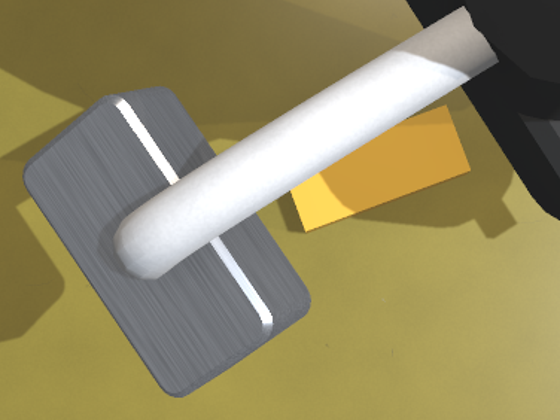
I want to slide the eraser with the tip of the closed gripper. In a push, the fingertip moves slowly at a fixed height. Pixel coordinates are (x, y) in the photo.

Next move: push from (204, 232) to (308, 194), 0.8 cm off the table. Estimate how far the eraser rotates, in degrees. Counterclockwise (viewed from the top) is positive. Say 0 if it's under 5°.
0

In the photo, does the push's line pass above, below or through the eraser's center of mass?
Through it

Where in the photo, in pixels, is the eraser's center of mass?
(375, 169)
